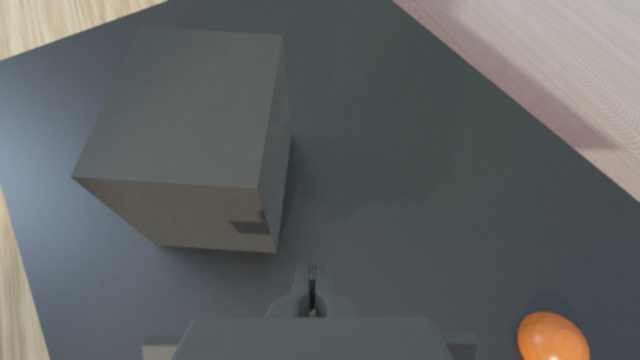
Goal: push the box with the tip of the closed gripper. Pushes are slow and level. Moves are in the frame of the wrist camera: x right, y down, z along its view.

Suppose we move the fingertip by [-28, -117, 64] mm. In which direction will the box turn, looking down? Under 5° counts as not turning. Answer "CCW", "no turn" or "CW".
CCW

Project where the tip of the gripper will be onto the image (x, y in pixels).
[275, 91]

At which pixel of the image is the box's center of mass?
[213, 148]

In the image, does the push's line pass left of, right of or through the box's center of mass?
Right of it

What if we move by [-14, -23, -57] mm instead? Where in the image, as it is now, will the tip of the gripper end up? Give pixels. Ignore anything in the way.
[271, 263]

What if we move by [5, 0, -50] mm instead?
[321, 318]
